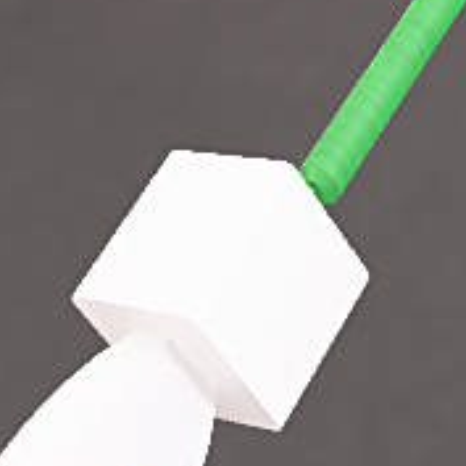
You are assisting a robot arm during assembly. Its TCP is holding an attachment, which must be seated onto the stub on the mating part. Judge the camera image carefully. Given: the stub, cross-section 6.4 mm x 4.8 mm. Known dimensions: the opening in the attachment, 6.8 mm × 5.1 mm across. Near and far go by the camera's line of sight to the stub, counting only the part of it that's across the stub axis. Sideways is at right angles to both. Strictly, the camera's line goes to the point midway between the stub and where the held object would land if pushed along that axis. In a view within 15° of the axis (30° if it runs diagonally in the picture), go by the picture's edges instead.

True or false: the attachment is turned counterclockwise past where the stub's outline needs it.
True

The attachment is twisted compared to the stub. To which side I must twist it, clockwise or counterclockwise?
Clockwise

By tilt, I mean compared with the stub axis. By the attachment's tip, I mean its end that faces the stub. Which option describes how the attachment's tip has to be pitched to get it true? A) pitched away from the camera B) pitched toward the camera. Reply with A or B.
A

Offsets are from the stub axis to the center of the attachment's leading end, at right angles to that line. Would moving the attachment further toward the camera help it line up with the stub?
No

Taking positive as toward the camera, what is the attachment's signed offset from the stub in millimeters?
+12.8 mm

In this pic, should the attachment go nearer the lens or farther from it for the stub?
Farther
